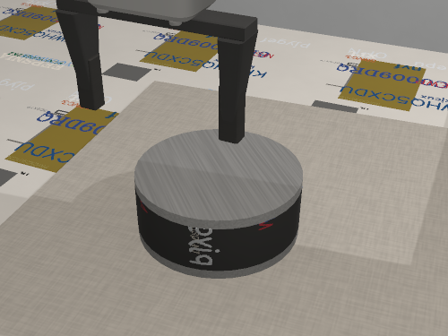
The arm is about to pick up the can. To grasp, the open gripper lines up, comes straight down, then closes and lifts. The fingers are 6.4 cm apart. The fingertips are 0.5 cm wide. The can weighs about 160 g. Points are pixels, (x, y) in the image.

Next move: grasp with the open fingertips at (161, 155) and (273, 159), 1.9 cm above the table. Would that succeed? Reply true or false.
false
